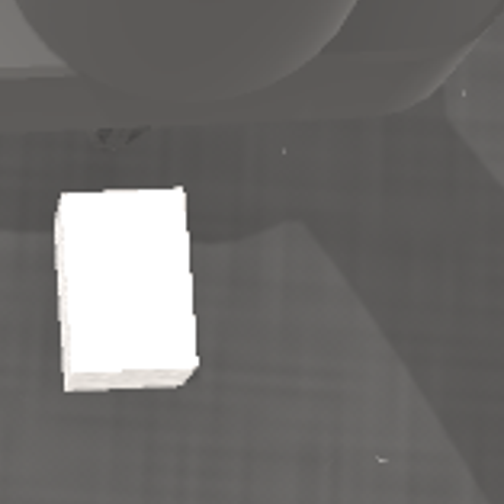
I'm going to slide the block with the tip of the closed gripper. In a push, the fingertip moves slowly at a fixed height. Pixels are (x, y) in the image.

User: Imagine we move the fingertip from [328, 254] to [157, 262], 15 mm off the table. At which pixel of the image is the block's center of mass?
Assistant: [122, 291]

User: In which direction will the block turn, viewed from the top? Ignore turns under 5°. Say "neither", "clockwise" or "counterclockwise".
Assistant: counterclockwise
